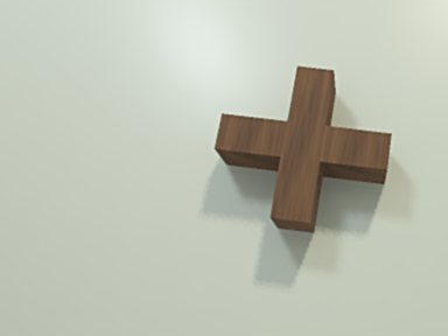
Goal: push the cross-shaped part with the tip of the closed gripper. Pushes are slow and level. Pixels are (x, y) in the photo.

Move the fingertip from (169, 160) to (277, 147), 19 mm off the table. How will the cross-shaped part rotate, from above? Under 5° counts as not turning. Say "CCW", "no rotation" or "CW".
no rotation
